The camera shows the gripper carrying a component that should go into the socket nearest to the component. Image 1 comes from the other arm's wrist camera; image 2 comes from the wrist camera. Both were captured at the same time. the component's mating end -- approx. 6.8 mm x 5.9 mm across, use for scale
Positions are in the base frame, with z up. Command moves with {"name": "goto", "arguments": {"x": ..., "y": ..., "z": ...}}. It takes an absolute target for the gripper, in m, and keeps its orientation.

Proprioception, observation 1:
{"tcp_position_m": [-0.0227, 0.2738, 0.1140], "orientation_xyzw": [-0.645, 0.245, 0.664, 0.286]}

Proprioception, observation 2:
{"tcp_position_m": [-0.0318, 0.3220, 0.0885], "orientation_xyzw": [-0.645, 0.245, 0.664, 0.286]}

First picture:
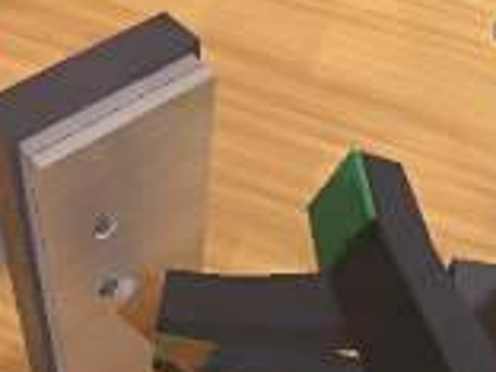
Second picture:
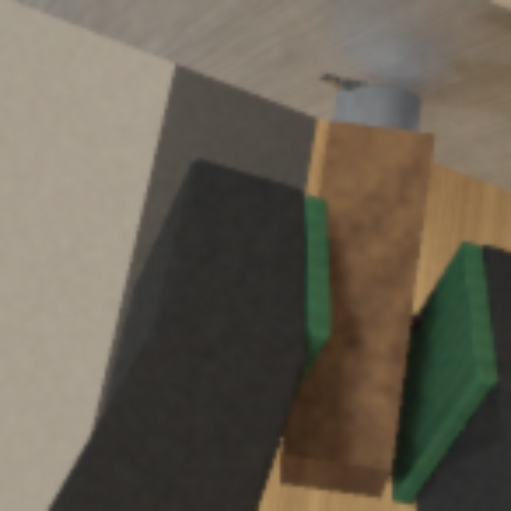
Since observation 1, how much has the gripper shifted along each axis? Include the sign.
[-0.0091, 0.0482, -0.0255]
